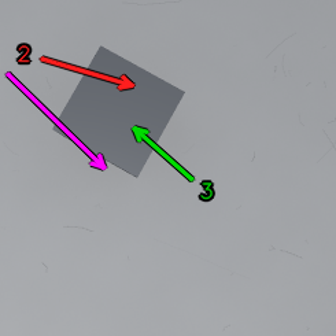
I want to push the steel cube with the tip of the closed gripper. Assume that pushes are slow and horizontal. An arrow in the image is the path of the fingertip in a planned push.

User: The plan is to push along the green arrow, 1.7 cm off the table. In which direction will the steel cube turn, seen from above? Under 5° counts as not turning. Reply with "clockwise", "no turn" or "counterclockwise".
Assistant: no turn
